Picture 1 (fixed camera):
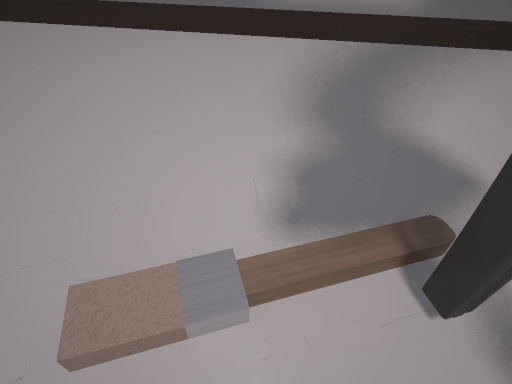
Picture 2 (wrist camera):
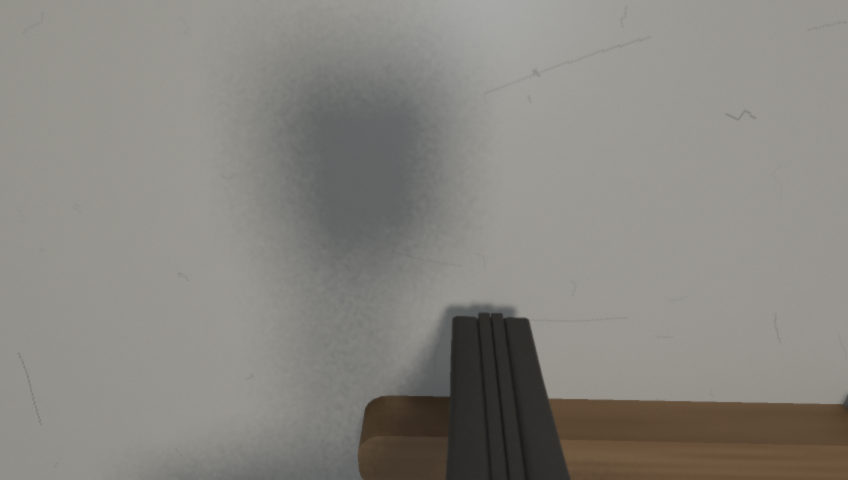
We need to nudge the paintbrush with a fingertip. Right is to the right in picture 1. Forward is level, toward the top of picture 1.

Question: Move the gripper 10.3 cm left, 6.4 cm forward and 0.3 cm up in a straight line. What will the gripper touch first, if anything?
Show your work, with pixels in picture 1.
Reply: Path of the gripper's tip: (444, 300) to (217, 191)
Height above the table: 0.8 cm to 1.0 cm
After 2.2 cm, a finger hits the paintbrush at (374, 261).
Answer: The paintbrush
